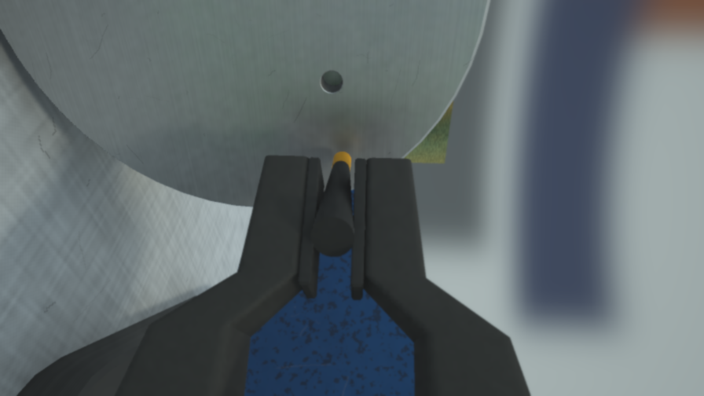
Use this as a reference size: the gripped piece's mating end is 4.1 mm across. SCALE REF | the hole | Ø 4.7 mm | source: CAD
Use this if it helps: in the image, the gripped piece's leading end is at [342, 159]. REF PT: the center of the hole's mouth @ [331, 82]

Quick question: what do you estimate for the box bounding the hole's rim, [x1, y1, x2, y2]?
[320, 71, 342, 92]
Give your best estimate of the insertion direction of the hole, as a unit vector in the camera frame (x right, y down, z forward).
[0.04, -0.54, 0.84]
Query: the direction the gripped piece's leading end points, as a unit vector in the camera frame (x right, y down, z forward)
[0.04, -0.53, 0.85]
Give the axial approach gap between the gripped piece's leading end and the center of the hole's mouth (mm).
2.6 mm
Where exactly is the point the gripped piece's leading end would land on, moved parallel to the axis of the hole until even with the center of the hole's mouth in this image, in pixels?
[342, 154]
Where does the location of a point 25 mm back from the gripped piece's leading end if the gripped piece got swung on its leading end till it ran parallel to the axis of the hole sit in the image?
[334, 223]
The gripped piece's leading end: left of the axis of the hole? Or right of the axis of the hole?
Right
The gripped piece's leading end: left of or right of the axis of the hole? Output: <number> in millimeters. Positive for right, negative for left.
5.1
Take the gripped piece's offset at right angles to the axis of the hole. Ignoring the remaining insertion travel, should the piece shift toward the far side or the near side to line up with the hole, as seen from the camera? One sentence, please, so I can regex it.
It should shift toward the near side.
